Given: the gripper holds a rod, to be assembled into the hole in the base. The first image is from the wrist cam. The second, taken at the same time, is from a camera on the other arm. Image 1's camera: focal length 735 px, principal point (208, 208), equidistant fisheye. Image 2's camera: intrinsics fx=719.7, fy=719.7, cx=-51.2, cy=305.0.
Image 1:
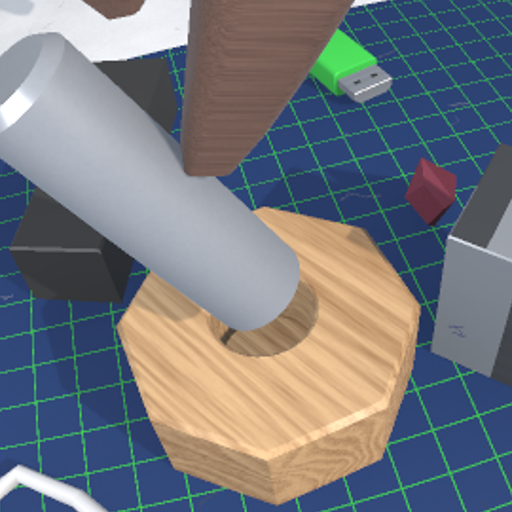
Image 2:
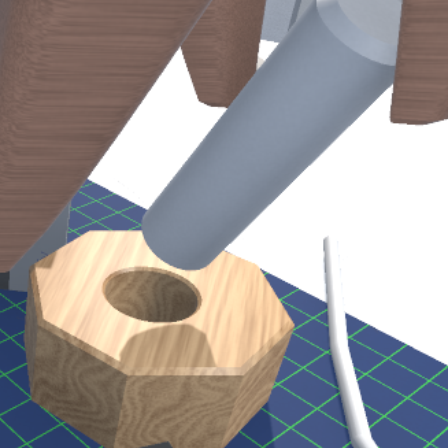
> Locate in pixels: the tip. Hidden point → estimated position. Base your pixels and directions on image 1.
(262, 289)
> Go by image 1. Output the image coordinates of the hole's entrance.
(262, 308)
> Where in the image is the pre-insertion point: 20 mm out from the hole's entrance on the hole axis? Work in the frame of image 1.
(250, 242)
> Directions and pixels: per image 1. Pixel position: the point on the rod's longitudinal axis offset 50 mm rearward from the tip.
(64, 125)
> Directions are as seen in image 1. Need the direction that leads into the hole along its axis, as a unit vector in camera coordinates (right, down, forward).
[0.16, 0.69, 0.71]
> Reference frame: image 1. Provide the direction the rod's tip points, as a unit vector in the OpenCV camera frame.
[0.59, 0.52, 0.62]
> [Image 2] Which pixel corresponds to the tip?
(174, 241)
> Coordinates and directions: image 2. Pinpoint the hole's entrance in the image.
(151, 293)
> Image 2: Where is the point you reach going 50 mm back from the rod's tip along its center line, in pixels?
(326, 71)
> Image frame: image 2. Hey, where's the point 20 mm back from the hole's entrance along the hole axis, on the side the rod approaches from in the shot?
(166, 216)
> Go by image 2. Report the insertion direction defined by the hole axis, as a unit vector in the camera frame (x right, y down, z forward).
[0.00, 0.81, 0.59]
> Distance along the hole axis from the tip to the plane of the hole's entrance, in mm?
12.1 mm
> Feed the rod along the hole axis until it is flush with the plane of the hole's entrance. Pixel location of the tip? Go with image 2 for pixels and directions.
(164, 285)
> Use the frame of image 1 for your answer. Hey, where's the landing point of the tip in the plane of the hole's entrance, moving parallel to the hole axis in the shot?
(268, 327)
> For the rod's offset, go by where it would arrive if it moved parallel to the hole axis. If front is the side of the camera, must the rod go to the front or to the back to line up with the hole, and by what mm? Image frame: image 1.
To the back, 4.7 mm.
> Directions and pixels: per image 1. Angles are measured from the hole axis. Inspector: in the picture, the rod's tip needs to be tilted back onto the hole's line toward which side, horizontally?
Left
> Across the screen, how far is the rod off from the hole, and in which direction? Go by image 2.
2.6 mm to the right
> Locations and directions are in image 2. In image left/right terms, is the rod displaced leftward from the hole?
No
